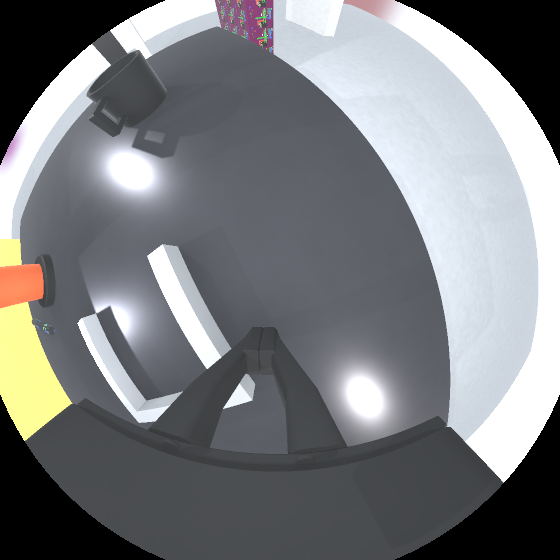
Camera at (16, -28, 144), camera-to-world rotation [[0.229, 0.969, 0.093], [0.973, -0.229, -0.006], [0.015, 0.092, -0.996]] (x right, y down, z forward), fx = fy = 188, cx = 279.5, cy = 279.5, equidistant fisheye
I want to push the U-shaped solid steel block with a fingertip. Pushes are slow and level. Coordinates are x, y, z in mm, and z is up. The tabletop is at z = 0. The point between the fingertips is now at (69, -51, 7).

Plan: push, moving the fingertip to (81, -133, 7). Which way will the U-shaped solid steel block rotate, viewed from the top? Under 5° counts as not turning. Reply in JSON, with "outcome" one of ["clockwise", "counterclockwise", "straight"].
{"outcome": "straight"}

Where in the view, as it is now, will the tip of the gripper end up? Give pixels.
(181, 362)

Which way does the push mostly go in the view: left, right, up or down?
left

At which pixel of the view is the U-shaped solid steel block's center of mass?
(156, 372)
